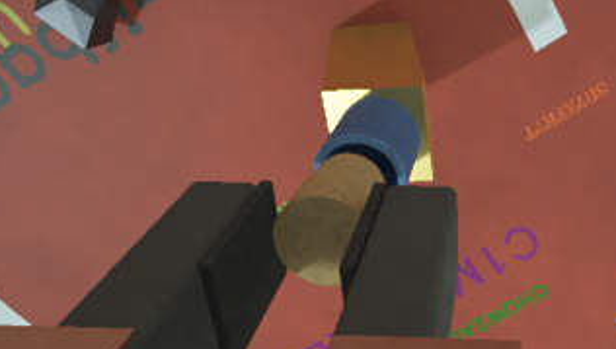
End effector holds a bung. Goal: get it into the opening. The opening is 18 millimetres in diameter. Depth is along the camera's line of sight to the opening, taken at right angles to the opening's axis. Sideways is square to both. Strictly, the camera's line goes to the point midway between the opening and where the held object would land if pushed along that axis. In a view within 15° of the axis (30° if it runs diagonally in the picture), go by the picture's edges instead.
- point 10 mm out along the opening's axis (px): (350, 199)
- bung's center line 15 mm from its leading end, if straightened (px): (335, 218)
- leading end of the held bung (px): (351, 186)
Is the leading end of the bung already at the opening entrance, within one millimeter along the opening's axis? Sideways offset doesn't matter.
no
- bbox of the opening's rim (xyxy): [320, 142, 398, 214]
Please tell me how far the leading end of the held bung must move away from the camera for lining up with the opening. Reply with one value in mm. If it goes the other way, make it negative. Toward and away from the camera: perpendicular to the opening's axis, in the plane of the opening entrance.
+3.8
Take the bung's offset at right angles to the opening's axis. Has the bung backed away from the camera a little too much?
No
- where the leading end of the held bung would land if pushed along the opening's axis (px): (361, 164)
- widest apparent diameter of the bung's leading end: 71 px
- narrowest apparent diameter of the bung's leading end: 61 px
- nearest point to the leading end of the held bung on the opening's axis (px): (348, 202)
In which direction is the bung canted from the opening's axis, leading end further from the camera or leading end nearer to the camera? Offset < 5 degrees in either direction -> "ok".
ok
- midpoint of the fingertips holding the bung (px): (329, 228)
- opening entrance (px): (359, 180)
